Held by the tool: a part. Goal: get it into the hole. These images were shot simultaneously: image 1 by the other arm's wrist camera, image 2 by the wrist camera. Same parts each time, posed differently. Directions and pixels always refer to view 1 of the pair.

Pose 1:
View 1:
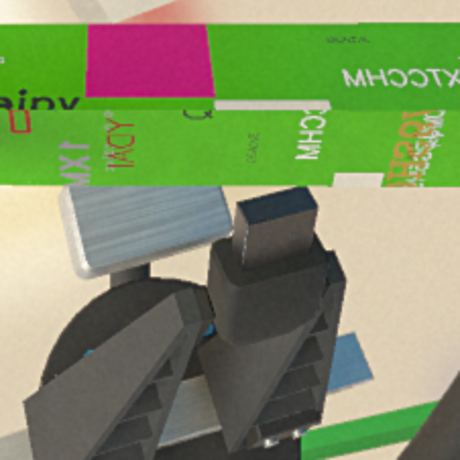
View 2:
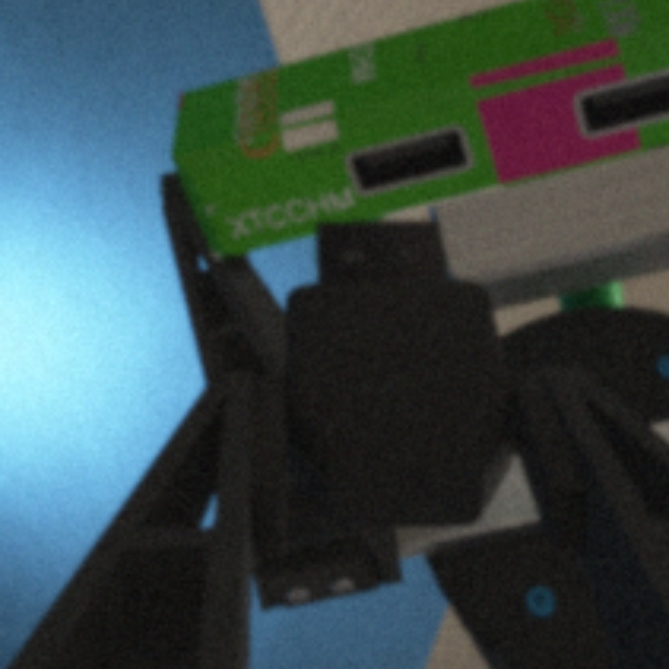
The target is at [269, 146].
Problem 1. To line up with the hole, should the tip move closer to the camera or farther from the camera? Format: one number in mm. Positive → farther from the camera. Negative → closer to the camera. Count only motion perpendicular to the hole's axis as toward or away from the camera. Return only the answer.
-5.1
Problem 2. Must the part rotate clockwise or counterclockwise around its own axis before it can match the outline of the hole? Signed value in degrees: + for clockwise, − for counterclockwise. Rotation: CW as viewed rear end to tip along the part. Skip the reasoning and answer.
-16.7
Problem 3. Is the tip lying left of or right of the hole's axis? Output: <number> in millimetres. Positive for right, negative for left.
2.3
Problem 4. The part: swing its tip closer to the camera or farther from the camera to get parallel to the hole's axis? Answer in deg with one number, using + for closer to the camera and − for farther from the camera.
0.8
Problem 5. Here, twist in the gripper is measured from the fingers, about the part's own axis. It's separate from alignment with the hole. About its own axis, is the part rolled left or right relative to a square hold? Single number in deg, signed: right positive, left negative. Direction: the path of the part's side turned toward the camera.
0.0
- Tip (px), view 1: [277, 203]

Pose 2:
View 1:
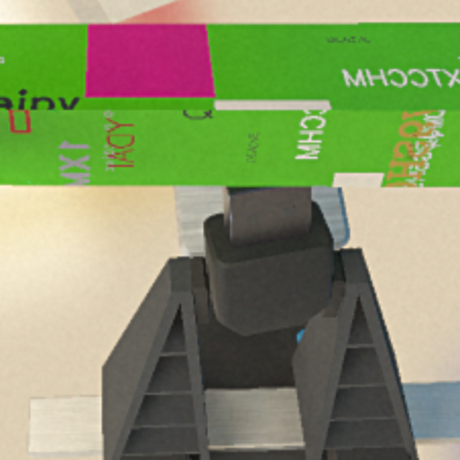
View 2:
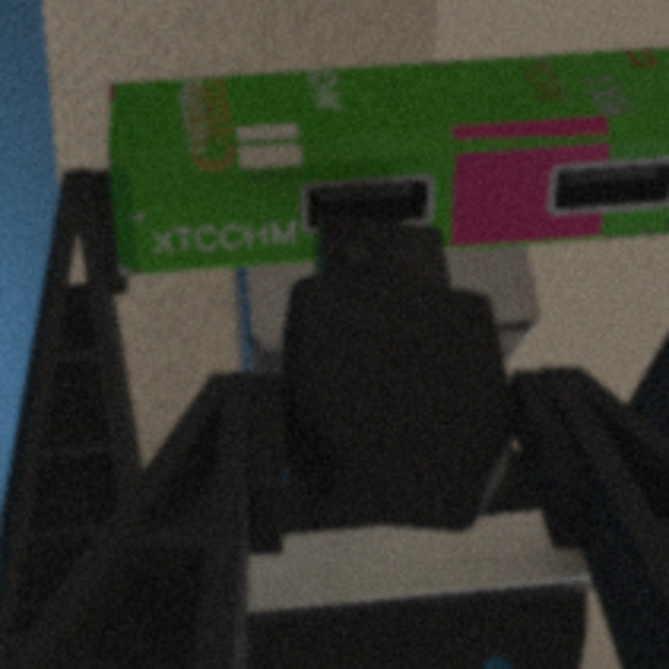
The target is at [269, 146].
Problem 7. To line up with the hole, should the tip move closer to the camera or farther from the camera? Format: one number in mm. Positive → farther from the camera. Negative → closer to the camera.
0.0
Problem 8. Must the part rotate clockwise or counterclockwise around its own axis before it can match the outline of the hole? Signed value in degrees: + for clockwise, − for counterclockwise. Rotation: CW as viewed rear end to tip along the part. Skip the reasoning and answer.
-8.5
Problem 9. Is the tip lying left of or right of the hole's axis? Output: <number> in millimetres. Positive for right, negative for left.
0.0
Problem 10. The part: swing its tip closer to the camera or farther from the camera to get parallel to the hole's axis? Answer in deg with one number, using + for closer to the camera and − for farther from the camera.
0.8
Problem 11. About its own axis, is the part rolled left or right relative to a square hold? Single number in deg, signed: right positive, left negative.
8.5
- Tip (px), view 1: [266, 174]

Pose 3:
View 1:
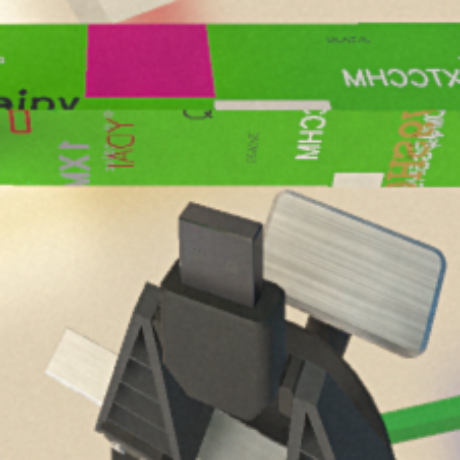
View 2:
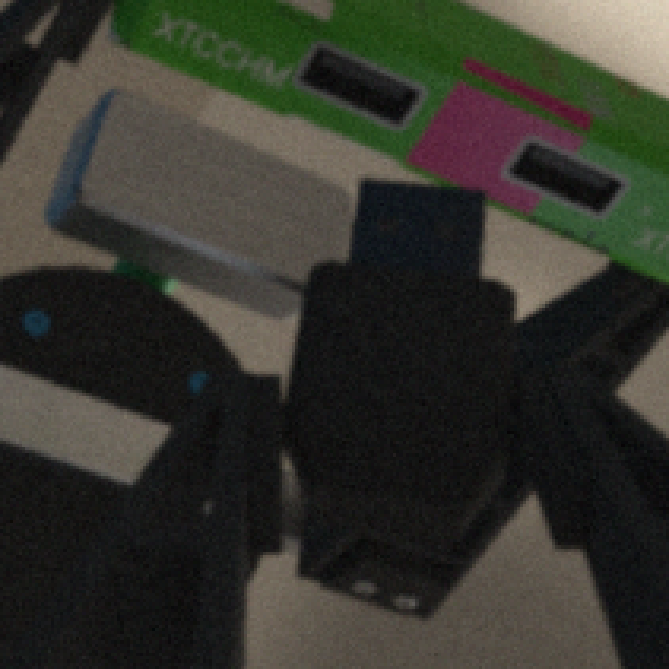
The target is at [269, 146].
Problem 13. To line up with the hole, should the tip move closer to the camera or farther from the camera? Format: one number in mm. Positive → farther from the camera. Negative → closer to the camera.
1.4
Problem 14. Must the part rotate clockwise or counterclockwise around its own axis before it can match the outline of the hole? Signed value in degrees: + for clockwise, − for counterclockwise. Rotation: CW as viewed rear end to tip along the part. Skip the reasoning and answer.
28.2
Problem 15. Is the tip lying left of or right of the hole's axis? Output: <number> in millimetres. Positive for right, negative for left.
-5.7
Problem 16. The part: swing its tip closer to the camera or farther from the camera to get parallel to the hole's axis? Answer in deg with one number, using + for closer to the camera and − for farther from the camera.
15.8
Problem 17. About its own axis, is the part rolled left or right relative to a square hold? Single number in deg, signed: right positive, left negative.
-1.2
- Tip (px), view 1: [220, 219]

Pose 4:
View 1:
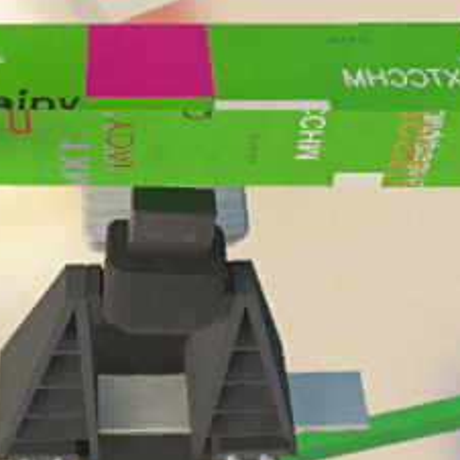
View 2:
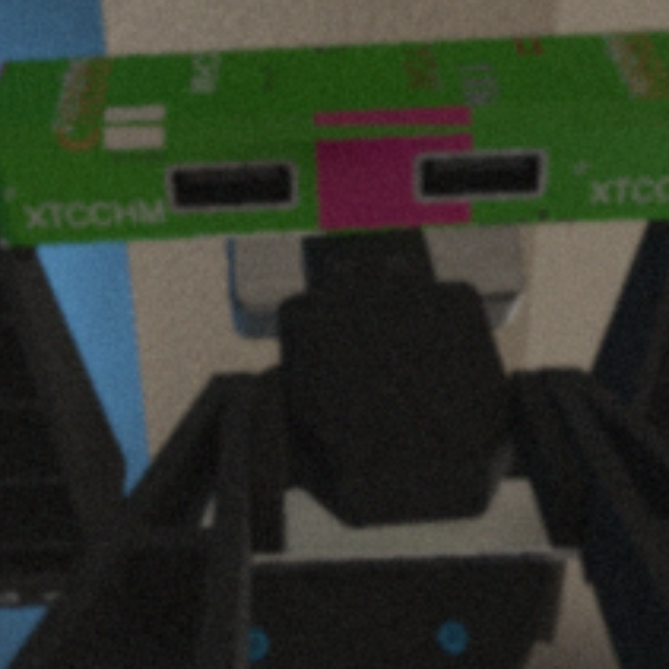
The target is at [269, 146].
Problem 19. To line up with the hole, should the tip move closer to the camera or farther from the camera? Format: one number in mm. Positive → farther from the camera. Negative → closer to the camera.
3.9
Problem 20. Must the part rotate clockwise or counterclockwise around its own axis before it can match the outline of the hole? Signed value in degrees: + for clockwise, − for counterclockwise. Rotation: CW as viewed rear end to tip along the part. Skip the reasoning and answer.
-0.3
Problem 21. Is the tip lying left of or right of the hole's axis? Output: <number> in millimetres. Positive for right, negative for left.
-12.4
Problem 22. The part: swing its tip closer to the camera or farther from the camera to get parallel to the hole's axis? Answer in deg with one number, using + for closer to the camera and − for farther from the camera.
-2.3
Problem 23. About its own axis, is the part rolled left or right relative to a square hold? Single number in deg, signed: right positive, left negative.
-1.6
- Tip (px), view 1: [174, 199]

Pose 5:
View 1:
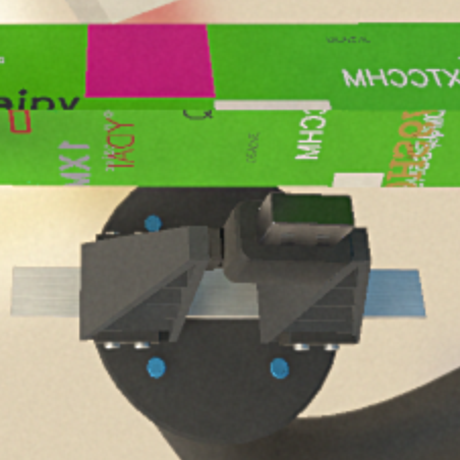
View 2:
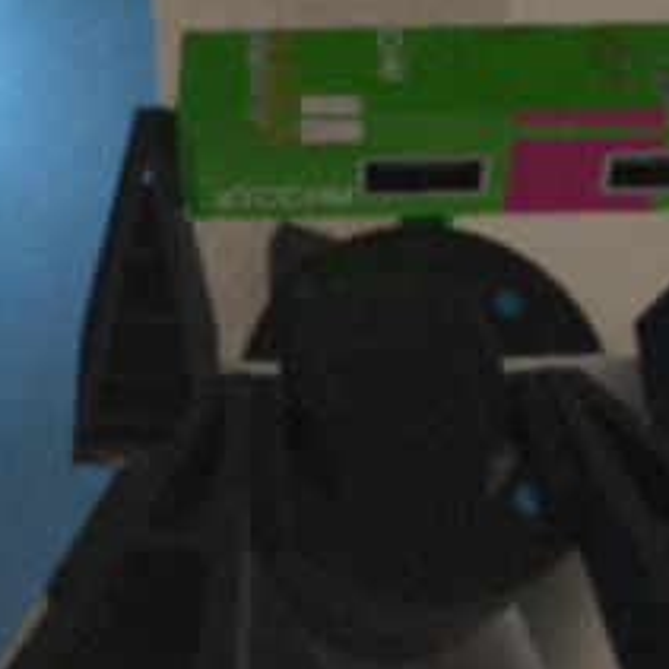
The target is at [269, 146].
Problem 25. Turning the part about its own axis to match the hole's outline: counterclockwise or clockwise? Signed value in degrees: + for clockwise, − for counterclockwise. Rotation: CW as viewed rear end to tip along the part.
0.0
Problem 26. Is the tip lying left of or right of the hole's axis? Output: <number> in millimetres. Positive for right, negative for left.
7.1
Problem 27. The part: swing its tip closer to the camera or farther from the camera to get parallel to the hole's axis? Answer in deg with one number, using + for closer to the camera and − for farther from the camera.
-18.7
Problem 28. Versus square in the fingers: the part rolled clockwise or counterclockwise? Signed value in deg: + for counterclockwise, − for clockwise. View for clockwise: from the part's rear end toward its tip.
0.6
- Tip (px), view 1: [312, 208]
